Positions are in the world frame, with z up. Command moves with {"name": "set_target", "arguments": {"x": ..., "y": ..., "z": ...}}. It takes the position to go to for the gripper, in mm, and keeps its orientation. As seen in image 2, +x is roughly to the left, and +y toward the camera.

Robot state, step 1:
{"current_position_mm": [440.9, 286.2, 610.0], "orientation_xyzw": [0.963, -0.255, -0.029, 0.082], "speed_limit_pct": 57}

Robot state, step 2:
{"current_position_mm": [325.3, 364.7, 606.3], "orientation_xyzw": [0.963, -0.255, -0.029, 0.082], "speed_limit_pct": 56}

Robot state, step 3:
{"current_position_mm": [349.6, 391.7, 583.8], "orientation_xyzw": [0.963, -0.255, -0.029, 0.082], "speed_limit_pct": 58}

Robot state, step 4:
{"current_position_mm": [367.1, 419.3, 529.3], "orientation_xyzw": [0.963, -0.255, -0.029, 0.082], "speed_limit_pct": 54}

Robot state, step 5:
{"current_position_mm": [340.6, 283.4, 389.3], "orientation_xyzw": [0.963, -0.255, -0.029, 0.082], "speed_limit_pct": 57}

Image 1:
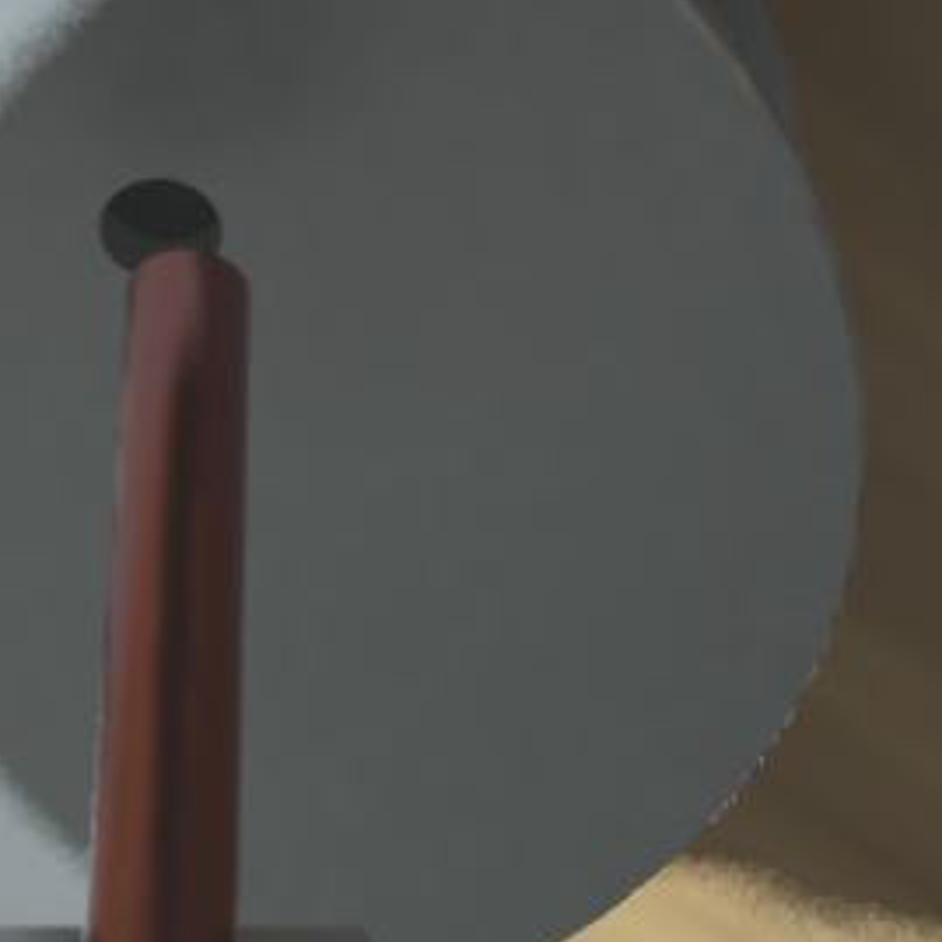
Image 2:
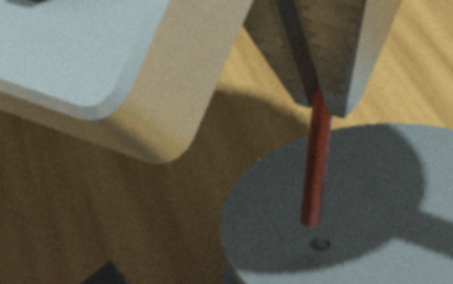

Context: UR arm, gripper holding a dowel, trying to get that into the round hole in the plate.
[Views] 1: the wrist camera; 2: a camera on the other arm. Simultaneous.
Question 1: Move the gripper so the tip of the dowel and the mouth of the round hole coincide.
{"name": "set_target", "arguments": {"x": 338.3, "y": 282.4, "z": 382.4}}
